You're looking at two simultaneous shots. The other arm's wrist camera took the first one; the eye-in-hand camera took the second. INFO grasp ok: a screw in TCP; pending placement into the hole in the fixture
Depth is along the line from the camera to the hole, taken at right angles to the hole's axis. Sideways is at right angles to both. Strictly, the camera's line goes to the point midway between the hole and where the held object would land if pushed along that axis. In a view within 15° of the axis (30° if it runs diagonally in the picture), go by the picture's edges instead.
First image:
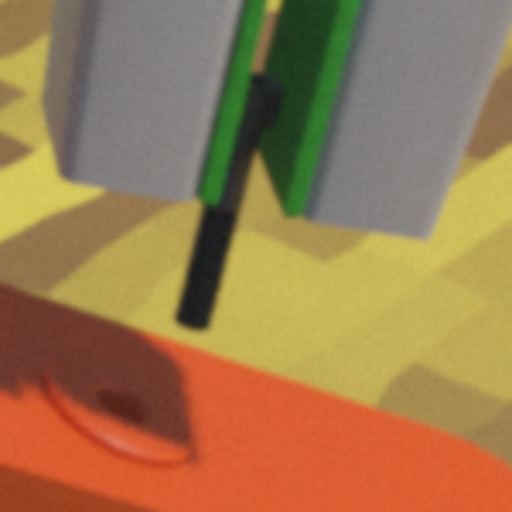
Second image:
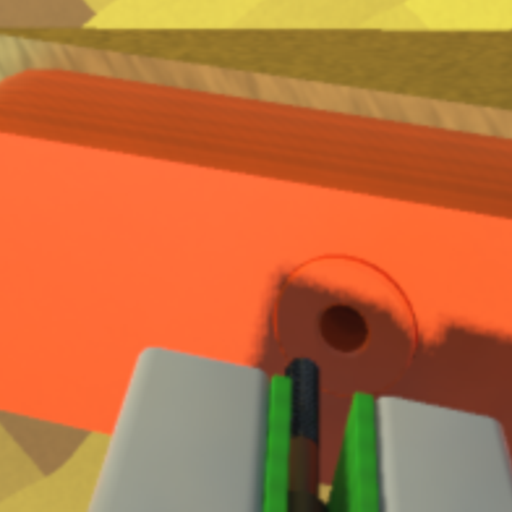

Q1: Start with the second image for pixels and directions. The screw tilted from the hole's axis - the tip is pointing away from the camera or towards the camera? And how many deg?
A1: towards, 1 deg
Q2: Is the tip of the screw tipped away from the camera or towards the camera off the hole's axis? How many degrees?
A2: towards, 1 deg
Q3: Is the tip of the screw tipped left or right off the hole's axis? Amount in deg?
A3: left, 15 deg
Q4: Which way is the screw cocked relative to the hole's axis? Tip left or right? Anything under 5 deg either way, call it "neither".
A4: left
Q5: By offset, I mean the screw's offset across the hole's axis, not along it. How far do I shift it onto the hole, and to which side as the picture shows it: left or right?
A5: 1 mm to the right
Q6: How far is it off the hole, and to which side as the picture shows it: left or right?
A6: 1 mm to the left
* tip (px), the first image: (191, 324)
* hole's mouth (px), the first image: (122, 403)
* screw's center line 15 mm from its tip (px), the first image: (240, 131)
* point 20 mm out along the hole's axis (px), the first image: (254, 180)
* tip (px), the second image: (302, 371)
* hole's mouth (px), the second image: (342, 330)
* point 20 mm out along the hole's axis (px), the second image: (280, 460)
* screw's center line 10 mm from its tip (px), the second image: (300, 457)
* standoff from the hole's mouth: 8 mm
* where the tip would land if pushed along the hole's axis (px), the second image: (325, 325)
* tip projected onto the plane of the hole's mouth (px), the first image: (140, 410)
